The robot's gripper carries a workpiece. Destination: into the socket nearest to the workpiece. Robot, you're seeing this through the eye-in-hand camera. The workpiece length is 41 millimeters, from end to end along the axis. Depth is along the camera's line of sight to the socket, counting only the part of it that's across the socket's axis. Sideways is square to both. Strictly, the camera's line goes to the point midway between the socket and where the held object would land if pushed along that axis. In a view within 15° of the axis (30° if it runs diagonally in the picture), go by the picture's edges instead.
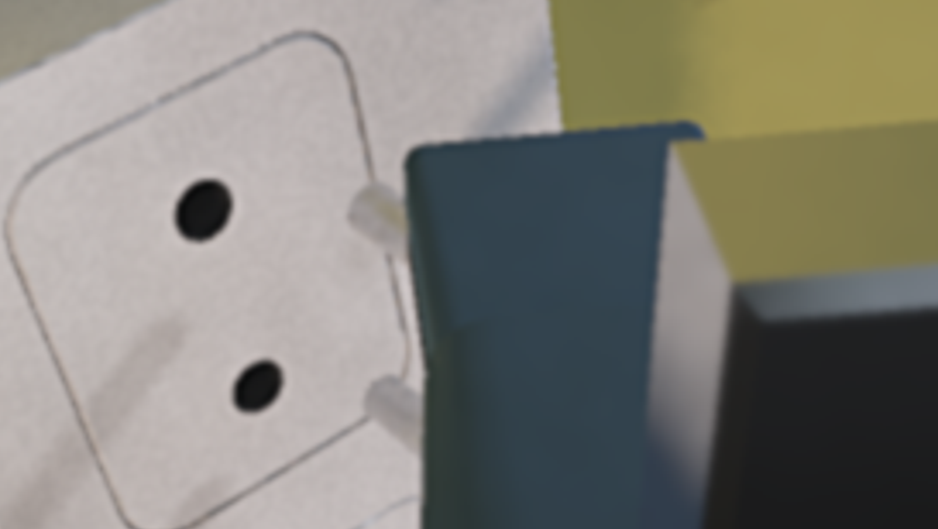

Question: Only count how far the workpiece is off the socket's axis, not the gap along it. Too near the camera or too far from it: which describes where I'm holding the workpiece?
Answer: Too far from it.

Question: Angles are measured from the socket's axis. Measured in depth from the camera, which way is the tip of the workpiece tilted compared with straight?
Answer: Toward the camera

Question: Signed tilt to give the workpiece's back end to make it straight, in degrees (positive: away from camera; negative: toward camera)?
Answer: -3°

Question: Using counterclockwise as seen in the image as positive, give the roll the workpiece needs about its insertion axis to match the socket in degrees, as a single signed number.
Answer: 7

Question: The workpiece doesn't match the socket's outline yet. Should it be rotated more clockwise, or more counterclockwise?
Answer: It should be rotated more counterclockwise.

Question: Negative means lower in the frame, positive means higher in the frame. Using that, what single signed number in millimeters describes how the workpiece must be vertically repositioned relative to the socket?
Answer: -7.1 mm

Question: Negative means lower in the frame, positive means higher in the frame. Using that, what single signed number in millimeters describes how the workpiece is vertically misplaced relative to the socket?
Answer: +7.1 mm

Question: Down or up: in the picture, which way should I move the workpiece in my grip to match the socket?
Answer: down
